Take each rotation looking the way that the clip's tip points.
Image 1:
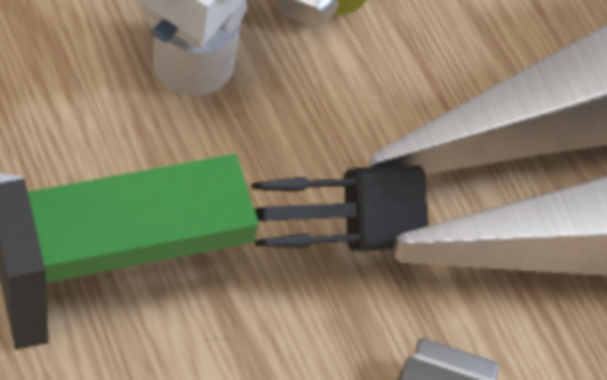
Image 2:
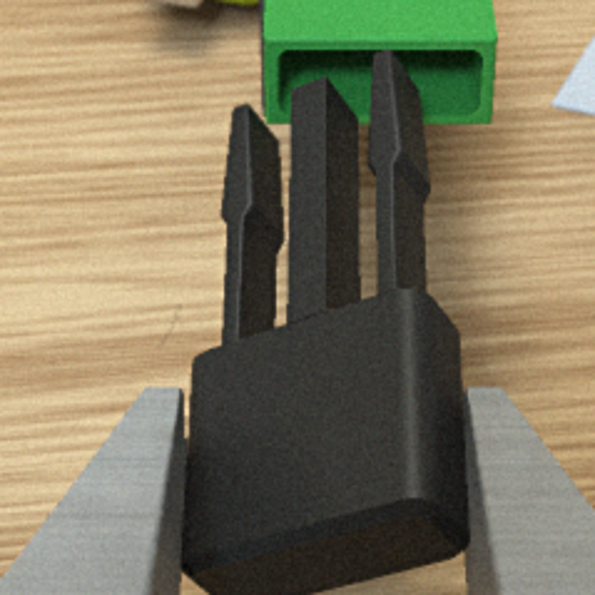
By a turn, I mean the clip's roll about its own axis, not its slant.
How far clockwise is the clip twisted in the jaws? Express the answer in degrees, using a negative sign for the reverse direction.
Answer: -28
